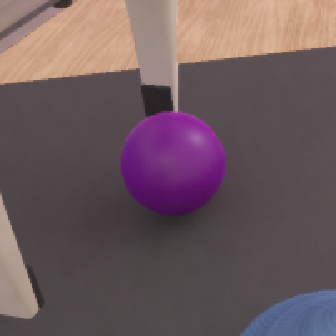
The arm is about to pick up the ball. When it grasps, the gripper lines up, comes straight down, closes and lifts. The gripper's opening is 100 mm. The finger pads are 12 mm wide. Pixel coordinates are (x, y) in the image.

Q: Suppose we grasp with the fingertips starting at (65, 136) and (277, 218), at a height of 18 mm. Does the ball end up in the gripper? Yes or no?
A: Yes
